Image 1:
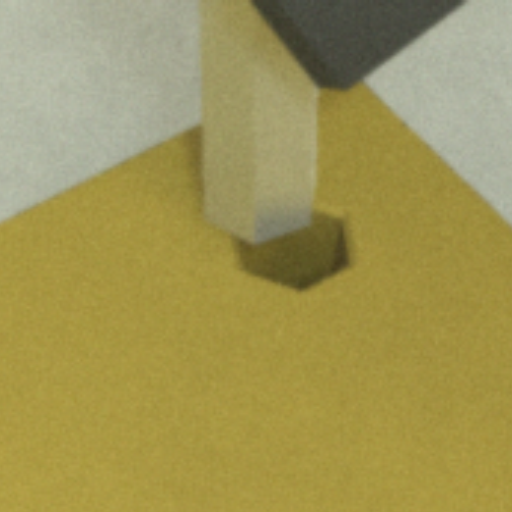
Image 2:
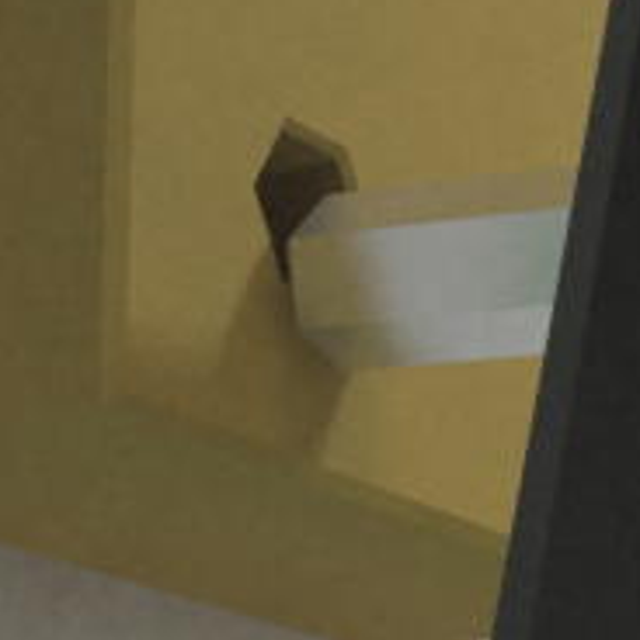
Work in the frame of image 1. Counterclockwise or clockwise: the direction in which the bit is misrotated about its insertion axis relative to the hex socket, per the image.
clockwise
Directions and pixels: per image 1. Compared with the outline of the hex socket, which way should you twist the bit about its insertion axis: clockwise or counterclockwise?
Twist it counterclockwise.
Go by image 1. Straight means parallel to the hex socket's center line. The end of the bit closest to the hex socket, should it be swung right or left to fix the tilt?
It should be swung left.
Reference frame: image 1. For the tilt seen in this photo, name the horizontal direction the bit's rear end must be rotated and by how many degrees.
Right, 6°
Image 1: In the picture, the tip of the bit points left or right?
right
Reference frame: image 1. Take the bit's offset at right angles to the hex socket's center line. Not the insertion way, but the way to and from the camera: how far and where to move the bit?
3 mm closer to the camera
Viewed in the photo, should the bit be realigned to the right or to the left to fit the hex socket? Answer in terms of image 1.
Right
